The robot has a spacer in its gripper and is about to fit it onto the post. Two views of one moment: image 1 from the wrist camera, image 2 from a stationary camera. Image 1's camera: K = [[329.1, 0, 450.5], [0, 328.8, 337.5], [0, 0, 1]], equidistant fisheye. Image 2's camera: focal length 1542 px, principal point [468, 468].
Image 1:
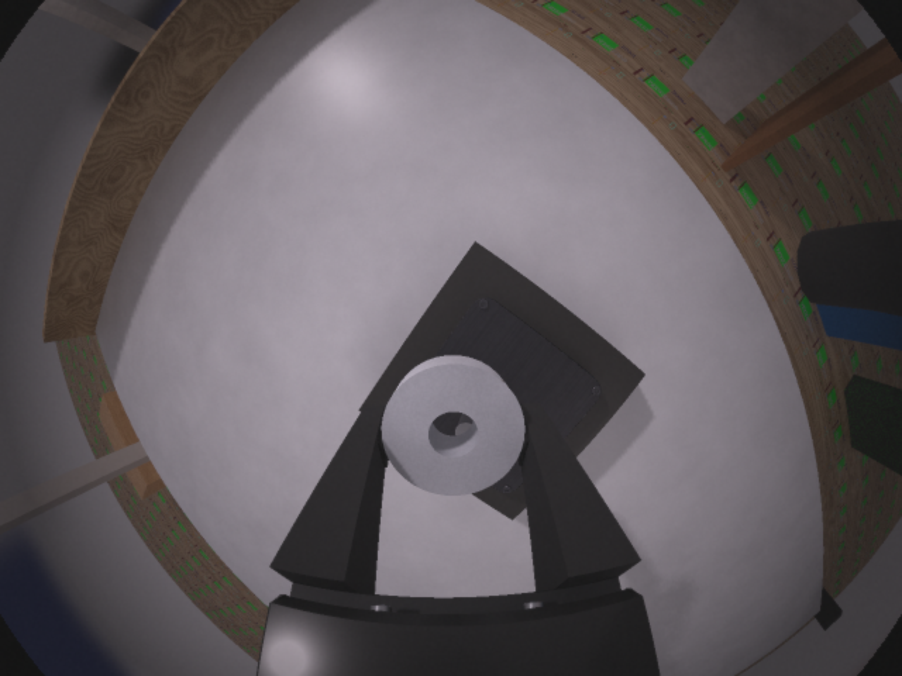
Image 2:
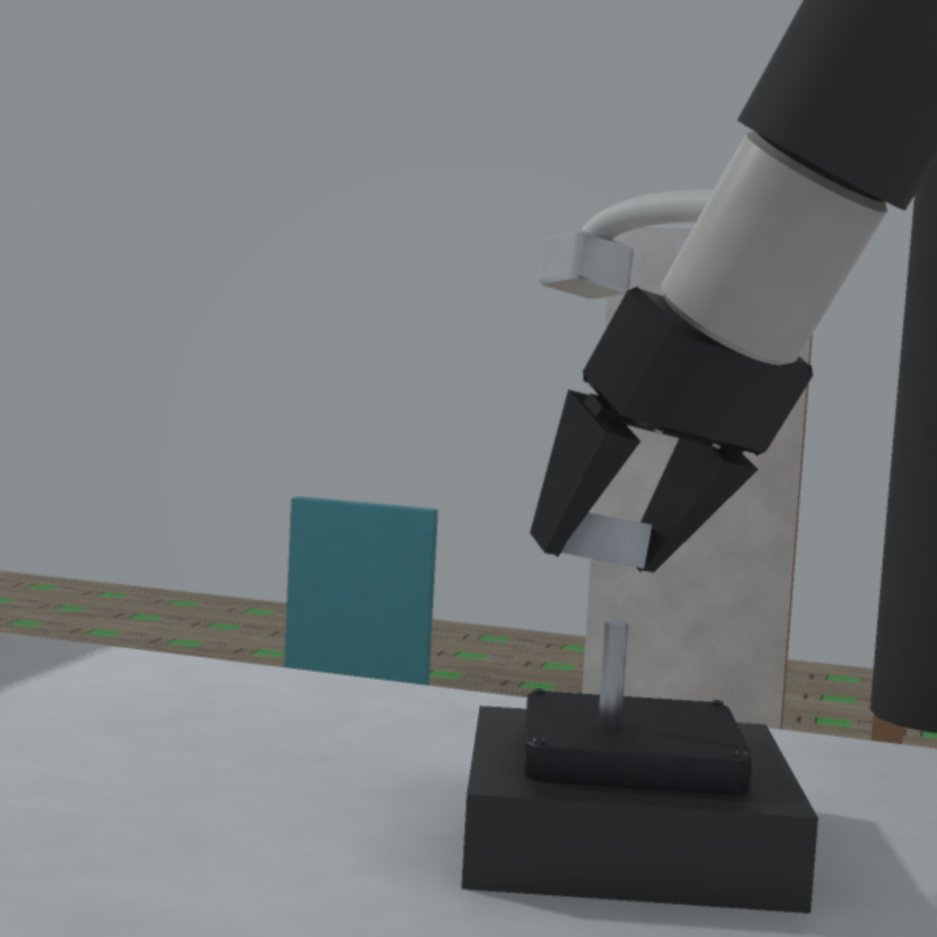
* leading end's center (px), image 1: [452, 416]
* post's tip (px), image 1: [466, 432]
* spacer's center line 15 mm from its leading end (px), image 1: [453, 429]
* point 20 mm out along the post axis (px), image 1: [459, 451]
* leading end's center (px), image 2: [591, 558]
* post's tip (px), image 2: [616, 622]
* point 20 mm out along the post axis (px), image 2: [619, 578]
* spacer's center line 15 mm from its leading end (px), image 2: [597, 525]
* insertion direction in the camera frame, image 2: [-0.05, 0.99, 0.10]
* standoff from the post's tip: 26.0 mm
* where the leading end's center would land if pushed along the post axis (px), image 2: [587, 614]
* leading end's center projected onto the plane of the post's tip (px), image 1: [462, 396]

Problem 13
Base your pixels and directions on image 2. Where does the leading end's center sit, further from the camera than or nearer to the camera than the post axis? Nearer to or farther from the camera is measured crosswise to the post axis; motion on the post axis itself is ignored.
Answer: further

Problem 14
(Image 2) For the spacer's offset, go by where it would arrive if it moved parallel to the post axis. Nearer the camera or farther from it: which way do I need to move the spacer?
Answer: Nearer the camera.

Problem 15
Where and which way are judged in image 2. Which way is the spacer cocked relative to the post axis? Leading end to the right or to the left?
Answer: left

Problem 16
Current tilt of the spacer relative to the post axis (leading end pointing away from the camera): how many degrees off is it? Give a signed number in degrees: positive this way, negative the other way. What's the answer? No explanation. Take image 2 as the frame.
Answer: -8.1

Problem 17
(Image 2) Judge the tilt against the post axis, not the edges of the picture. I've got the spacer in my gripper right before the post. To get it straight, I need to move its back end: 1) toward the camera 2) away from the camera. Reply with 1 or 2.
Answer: 1

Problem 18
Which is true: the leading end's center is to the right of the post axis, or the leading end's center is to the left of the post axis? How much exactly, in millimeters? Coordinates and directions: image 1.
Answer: left, 8.0 mm

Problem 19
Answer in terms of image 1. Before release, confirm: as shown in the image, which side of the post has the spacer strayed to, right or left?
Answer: Left

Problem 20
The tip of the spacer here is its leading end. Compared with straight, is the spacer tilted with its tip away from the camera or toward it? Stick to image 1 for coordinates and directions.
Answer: It's tilted with its tip away from the camera.

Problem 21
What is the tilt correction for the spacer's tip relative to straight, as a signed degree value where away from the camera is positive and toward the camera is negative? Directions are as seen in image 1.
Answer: -5.4°
